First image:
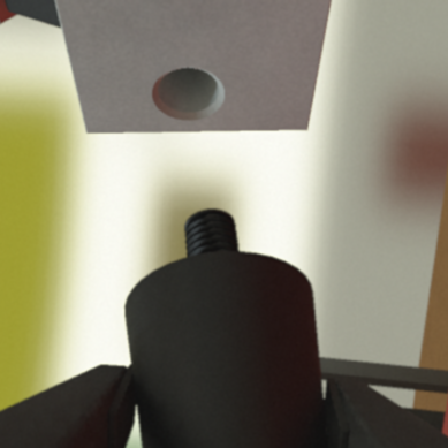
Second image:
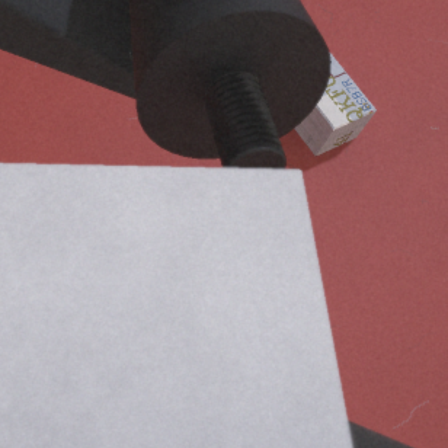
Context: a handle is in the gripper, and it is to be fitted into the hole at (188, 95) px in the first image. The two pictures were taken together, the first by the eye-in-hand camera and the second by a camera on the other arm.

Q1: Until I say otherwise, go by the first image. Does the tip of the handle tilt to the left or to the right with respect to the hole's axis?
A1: Left
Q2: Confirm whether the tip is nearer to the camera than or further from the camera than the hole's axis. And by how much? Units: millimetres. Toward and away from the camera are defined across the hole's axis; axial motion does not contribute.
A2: 13 mm further
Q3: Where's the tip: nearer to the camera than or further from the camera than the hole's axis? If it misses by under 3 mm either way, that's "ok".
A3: Further
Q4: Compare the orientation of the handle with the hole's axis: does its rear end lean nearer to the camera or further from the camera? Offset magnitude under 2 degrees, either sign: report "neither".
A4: Nearer
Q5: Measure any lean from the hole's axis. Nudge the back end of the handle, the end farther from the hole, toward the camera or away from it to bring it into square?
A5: Away from it
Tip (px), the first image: (209, 224)
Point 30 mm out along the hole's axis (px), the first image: (188, 229)
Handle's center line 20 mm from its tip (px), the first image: (219, 313)
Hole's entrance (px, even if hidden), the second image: (185, 259)
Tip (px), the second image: (256, 170)
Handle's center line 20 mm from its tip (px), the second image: (230, 87)
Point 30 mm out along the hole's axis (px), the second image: (171, 107)
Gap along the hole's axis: 20 mm
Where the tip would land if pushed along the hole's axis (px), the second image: (271, 275)
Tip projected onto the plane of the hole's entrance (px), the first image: (208, 142)
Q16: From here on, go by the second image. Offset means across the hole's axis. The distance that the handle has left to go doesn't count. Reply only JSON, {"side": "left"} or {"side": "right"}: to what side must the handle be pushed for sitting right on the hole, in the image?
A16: {"side": "left"}
